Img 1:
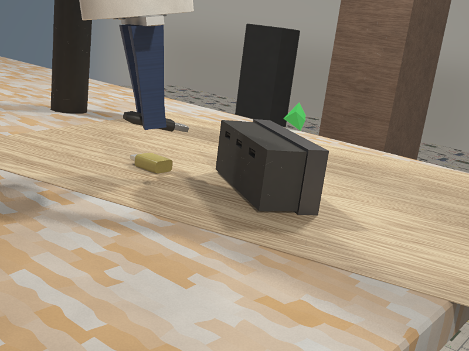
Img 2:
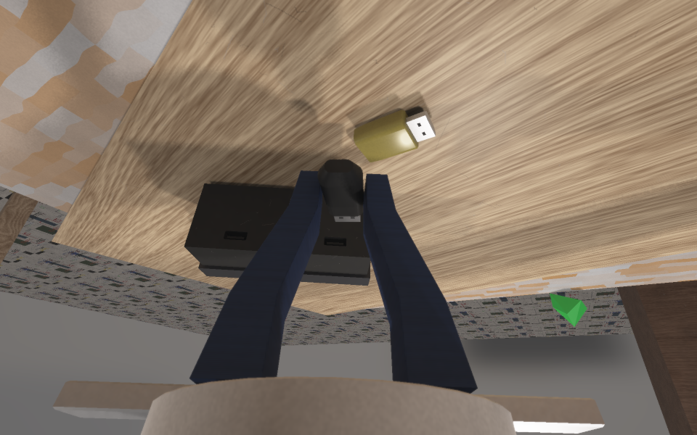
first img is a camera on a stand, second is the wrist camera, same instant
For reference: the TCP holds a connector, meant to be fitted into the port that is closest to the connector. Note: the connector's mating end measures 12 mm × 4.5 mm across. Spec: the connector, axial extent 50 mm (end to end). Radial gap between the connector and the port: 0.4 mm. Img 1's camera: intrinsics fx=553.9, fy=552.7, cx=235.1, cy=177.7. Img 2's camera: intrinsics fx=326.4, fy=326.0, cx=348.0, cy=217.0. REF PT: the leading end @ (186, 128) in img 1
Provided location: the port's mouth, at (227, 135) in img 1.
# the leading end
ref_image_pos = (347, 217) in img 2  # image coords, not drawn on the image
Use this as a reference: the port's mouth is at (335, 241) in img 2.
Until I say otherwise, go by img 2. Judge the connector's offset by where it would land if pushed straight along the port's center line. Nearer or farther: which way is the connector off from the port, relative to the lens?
Nearer
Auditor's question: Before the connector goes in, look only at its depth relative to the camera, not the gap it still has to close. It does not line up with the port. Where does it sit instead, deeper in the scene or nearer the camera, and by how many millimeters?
Nearer the camera, 2.5 mm
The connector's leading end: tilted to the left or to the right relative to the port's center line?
Right
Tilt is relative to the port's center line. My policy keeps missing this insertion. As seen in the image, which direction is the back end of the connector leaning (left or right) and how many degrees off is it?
Left, 5.2 degrees
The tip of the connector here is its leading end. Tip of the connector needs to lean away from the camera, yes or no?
No
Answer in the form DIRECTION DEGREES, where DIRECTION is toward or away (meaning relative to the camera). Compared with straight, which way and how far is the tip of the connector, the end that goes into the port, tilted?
away 8.7
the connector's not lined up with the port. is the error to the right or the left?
to the right
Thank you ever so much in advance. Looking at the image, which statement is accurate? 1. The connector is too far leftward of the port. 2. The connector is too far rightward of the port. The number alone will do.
2
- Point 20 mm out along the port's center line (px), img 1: (203, 134)
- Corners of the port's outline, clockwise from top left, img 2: (324, 236), (346, 238), (346, 246), (323, 245)
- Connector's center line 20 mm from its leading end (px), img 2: (344, 201)
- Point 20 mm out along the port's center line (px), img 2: (335, 225)
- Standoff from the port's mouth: 32.8 mm
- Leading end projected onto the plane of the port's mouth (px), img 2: (345, 245)
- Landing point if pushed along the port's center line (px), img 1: (225, 130)
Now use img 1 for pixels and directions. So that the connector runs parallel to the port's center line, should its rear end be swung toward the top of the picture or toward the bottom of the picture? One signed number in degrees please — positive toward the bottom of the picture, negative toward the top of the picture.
+7.7
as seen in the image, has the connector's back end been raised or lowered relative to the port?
it's been raised.
